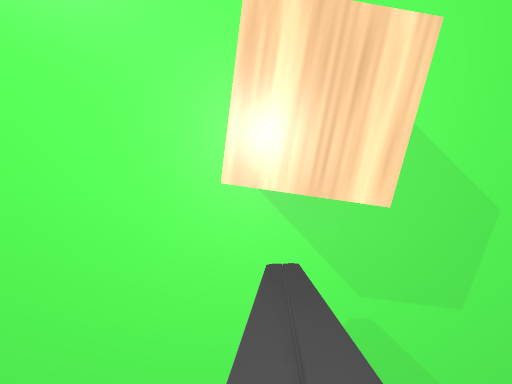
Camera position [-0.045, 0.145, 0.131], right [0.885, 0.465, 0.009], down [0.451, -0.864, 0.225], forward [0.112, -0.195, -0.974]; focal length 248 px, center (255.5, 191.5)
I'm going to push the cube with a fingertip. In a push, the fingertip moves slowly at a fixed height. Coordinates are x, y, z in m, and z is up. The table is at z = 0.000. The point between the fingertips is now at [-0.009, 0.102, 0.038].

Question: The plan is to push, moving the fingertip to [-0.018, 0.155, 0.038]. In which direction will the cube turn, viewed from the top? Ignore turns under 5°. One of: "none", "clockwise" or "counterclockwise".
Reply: counterclockwise

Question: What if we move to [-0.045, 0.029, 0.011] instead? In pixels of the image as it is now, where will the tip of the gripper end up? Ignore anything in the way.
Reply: [157, 322]

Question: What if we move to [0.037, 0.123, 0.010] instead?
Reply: [370, 246]

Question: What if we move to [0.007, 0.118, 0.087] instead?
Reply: [408, 365]

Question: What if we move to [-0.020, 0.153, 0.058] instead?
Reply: [342, 151]

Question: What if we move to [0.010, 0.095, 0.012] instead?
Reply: [302, 269]

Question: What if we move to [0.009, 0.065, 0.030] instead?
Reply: [276, 337]

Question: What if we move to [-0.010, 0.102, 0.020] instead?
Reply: [275, 249]
